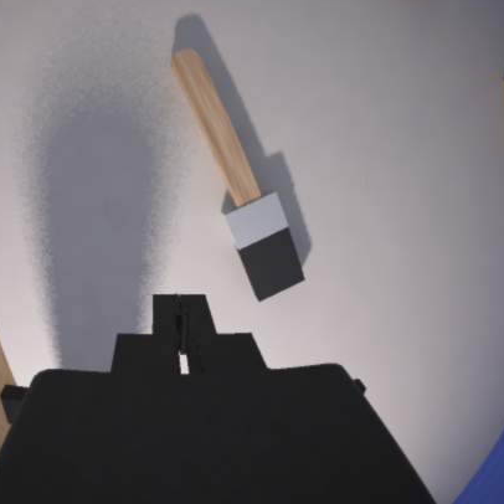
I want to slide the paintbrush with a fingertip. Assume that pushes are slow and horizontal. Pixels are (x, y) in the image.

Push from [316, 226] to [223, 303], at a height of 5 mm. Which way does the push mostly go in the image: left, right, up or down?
left

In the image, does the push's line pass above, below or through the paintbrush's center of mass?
Below it

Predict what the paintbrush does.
It slides, and turns clockwise by about 35° (seen from above).
